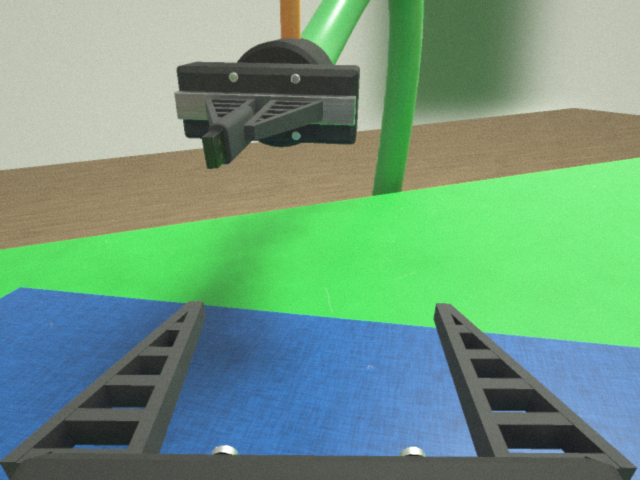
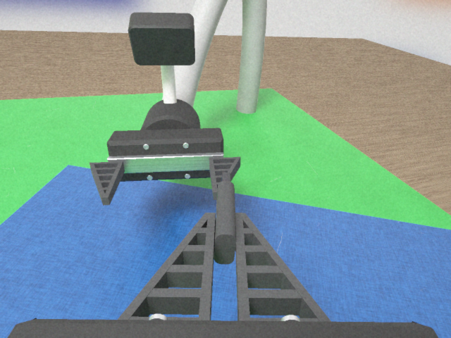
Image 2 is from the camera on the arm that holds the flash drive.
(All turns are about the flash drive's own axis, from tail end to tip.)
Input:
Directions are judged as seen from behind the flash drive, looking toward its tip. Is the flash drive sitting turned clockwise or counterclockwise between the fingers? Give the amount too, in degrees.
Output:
4 degrees clockwise
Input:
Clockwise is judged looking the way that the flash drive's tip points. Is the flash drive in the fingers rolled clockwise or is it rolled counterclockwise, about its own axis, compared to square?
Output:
clockwise
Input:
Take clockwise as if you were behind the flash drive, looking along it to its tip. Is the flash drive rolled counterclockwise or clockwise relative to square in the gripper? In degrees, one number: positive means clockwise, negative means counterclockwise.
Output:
4
